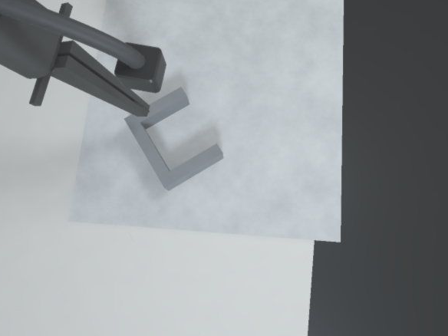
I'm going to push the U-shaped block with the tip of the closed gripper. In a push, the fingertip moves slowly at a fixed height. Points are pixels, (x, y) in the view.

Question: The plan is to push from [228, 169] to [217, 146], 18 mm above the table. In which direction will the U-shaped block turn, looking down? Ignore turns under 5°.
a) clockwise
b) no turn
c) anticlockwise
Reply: c
